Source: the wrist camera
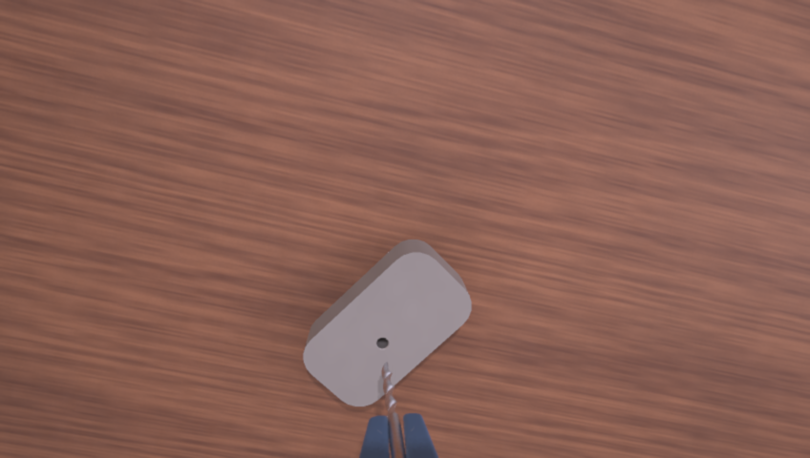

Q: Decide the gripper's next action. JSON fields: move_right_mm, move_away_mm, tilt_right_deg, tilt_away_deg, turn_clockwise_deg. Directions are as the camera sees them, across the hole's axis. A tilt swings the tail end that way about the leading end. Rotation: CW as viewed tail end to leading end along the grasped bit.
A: {"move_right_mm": -1.0, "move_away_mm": 0.0, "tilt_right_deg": -2, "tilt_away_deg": 3, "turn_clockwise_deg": 0}
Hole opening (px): [382, 343]
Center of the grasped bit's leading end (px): [386, 366]
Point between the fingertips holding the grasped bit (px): [395, 423]
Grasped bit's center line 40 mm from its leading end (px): [395, 432]
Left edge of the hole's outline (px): [376, 343]
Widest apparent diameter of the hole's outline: 12 px
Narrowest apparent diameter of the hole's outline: 11 px
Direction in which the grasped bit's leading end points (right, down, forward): [-0.10, -0.20, 0.98]
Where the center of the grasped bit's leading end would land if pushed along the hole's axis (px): [385, 343]
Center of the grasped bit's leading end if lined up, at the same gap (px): [383, 367]
